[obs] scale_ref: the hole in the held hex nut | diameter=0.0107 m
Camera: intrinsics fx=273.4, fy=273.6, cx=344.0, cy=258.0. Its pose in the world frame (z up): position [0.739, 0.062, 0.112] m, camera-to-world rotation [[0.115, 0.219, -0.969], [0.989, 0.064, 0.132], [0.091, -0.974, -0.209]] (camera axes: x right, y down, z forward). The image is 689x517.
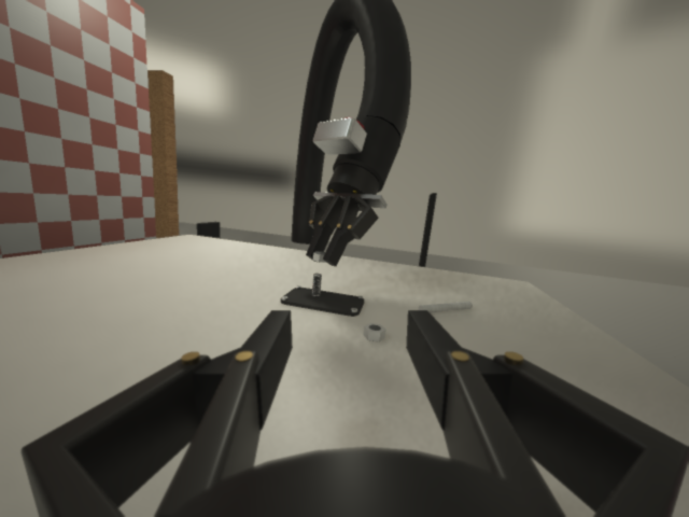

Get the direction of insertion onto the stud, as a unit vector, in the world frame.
[0.00, 0.00, -1.00]

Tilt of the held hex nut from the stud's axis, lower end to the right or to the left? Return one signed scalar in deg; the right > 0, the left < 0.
-3

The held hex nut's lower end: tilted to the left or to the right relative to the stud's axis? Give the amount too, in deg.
3° left

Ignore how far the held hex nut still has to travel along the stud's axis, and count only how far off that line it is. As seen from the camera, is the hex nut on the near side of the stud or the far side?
far

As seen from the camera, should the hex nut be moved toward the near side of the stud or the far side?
near

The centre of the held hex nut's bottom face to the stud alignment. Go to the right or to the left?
Left

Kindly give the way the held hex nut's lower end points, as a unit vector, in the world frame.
[-0.05, -0.05, -1.00]

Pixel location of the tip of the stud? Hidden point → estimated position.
(317, 274)

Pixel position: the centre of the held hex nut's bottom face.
(320, 260)

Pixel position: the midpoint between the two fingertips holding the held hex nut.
(320, 260)

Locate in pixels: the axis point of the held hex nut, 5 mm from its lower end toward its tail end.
(321, 256)

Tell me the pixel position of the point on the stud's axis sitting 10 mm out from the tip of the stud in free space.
(318, 265)

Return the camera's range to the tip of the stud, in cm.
30.5 cm

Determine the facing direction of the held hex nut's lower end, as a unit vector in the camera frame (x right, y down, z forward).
[-0.15, 0.96, 0.25]

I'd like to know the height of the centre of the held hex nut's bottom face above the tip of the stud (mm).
13

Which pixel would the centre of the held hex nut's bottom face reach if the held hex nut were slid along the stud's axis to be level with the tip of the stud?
(319, 271)

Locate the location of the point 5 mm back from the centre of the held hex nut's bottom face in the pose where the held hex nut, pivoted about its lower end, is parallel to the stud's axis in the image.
(321, 256)

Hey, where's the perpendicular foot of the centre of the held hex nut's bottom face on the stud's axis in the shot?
(318, 263)
